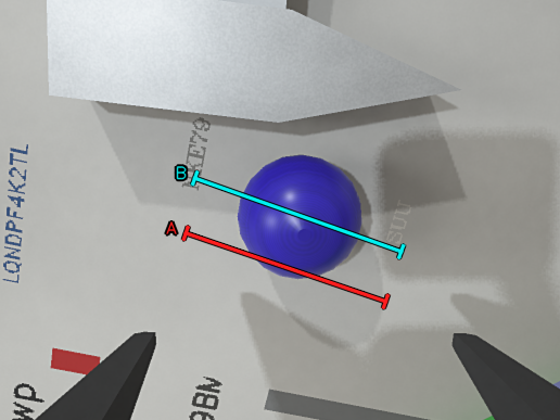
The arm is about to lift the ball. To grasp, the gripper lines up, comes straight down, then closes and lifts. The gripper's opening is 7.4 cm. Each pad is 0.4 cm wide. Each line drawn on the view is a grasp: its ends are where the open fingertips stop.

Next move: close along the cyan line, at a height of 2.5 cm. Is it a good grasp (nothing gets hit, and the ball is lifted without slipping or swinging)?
Yes.
